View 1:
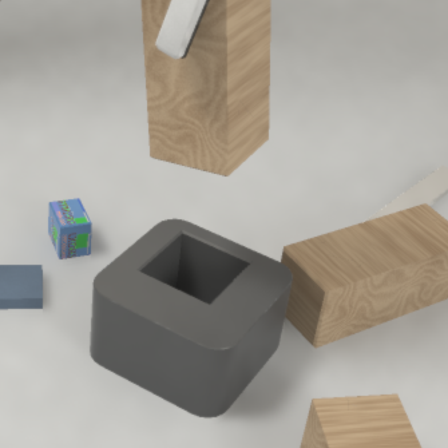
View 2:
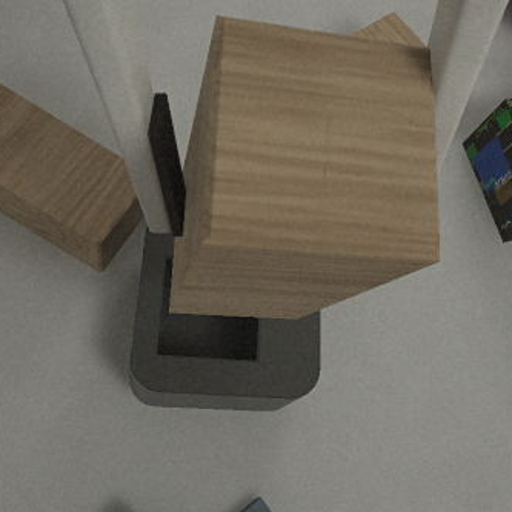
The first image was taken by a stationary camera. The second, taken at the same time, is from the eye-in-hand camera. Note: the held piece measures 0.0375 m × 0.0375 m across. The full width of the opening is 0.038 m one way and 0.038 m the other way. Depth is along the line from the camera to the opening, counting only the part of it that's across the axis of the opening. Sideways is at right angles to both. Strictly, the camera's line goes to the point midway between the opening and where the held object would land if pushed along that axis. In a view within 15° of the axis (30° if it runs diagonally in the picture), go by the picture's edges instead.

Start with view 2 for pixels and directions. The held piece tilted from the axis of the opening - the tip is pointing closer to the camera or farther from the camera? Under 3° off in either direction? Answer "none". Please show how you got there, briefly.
Tip at x=236, y=253
50 mm back along its center line: x=269, y=212
If it were straight, that would be at x=270, y=182
The difference has a component of 26.8 px closer to the camera
At about 3.85 px/mm, that's 26.8 / 3.85 = 7.0 mm
Its rear end leans asin(7.0 / 50) = 8° that way, so its tip points farther from the camera
=> farther
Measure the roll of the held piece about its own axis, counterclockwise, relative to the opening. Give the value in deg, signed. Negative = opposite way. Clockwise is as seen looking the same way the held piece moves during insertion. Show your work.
Across its tip, its midline runs from x=178, y=249 to x=293, y=257
Matched to the opening, that would run from x=178, y=248 to x=293, y=259
So it's rolled about 1° counterclockwise
=> 1
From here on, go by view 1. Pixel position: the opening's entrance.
x=195, y=265
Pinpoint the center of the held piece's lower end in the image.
x=210, y=150
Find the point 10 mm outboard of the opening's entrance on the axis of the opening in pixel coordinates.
x=197, y=248
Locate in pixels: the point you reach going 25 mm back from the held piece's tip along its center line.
x=209, y=96
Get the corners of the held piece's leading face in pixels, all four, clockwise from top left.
x=154, y=158, x=195, y=126, x=265, y=142, x=227, y=176
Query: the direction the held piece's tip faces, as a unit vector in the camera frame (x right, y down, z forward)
[0.02, 0.85, 0.53]
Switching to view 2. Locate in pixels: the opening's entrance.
x=211, y=308
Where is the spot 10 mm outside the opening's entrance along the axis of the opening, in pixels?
x=214, y=301
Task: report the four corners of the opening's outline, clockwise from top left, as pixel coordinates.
x=166, y=257, x=260, y=266, x=257, y=360, x=156, y=354
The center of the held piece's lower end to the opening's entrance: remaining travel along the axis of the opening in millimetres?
63.7 mm
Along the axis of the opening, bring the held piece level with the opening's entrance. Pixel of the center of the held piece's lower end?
x=211, y=308
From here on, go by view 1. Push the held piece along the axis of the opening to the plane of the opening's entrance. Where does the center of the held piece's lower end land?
x=195, y=265
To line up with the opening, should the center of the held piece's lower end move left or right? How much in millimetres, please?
0.0 mm
